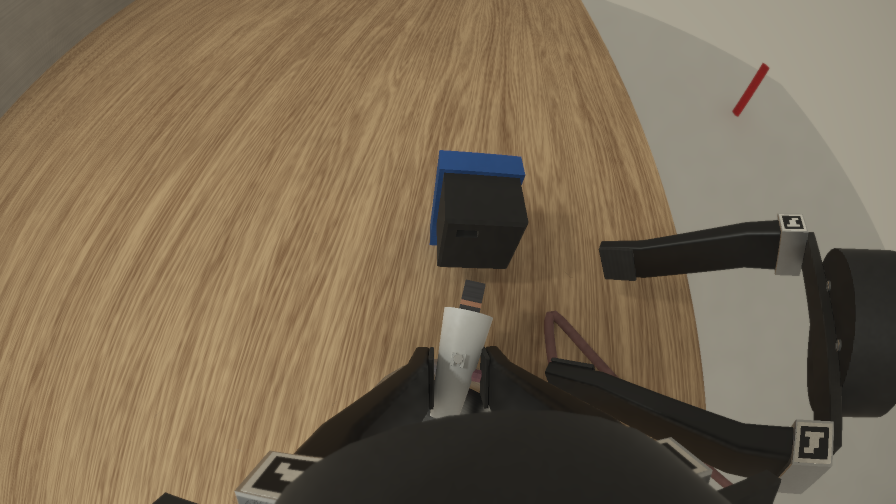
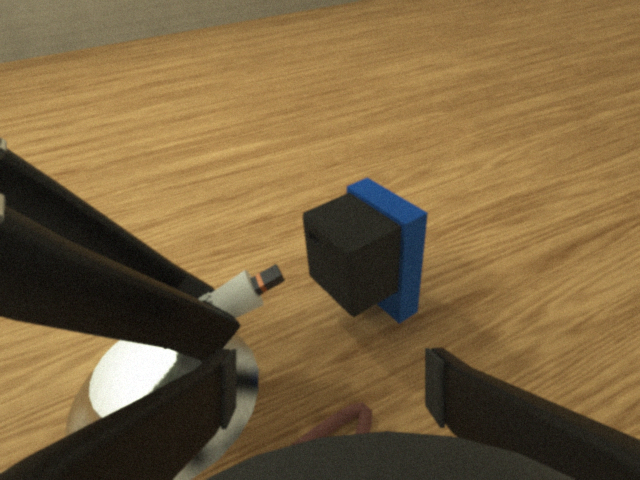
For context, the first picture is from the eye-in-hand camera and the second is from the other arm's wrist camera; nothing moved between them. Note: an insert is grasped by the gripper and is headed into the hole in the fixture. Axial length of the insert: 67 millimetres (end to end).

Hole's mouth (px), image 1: (467, 233)
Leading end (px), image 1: (475, 282)
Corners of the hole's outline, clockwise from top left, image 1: (457, 229), (479, 230), (477, 237), (455, 236)
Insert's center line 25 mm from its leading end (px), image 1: (464, 333)
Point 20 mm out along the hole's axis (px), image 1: (469, 268)
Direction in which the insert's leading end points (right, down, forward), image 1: [0.23, -0.93, 0.28]
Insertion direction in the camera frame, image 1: [-0.02, -0.84, 0.54]
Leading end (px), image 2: (280, 272)
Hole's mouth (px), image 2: (314, 239)
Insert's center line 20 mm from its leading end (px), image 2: (245, 292)
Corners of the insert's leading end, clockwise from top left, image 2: (276, 263), (280, 269), (285, 280), (281, 274)
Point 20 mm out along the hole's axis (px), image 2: (281, 255)
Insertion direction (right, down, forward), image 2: [0.82, -0.39, 0.41]
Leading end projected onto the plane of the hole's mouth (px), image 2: (319, 252)
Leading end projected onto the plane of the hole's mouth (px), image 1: (472, 241)
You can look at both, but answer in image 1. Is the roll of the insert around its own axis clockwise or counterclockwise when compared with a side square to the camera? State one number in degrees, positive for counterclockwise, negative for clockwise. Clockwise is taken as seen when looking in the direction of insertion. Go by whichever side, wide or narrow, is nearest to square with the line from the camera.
0
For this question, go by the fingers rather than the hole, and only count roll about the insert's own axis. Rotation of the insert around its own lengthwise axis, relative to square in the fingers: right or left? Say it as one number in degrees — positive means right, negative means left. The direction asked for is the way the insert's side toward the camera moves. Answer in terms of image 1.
-2
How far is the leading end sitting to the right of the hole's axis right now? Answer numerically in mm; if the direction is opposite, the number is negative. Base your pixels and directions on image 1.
+2
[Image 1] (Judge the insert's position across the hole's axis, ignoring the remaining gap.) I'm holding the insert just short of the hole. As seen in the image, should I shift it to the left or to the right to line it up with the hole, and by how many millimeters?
To the left, 2 mm
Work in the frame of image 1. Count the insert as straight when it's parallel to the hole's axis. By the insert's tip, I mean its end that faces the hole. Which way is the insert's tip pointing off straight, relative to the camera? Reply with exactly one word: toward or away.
toward
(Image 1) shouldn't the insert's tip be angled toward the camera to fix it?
no
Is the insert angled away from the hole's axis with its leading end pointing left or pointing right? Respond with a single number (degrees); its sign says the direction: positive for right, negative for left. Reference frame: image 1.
+16
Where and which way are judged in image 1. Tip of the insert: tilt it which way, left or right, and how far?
16° to the left
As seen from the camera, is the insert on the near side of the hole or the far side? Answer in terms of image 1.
far
